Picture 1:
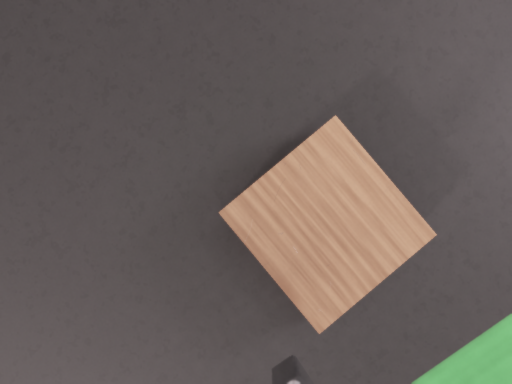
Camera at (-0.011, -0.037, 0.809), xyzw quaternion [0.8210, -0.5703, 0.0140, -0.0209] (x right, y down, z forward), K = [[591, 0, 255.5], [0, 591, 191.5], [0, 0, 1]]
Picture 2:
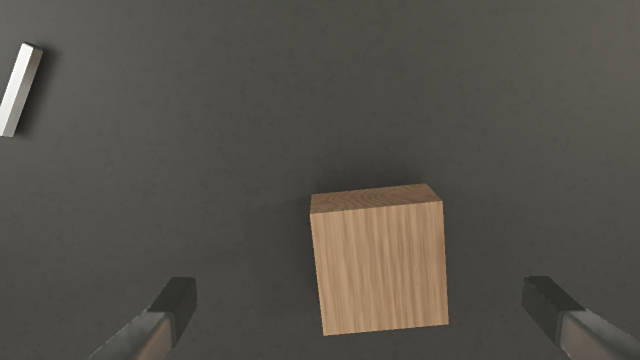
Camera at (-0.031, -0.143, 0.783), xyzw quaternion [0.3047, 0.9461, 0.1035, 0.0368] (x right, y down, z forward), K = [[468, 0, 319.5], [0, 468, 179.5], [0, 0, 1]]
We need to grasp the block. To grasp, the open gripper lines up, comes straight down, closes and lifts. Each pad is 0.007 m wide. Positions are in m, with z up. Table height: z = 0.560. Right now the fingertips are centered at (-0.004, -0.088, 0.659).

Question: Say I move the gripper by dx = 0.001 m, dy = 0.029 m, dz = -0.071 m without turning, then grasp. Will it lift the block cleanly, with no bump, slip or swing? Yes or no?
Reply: Yes

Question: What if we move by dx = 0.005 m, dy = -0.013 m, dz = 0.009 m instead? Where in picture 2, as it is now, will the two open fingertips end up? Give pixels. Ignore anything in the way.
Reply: (144, 280) and (493, 278)
